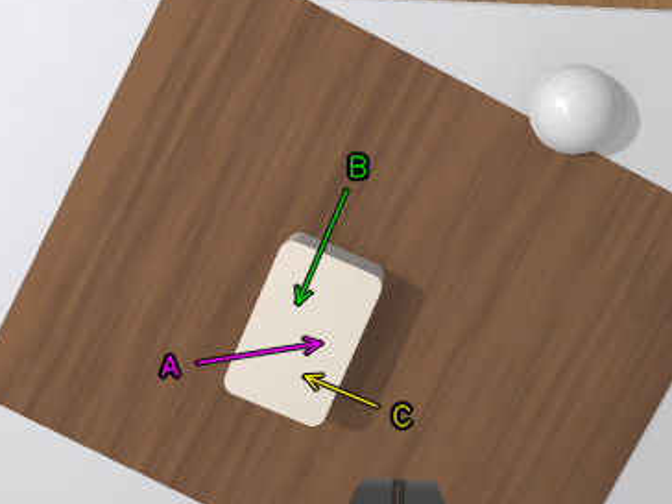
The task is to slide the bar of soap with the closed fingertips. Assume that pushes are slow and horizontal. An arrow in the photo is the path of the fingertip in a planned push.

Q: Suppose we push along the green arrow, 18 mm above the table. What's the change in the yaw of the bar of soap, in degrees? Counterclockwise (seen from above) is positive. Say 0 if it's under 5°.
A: 18

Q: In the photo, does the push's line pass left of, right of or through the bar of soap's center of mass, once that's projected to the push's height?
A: Left of it

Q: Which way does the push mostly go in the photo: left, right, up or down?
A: down

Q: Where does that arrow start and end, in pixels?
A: From (346, 190) to (298, 303)
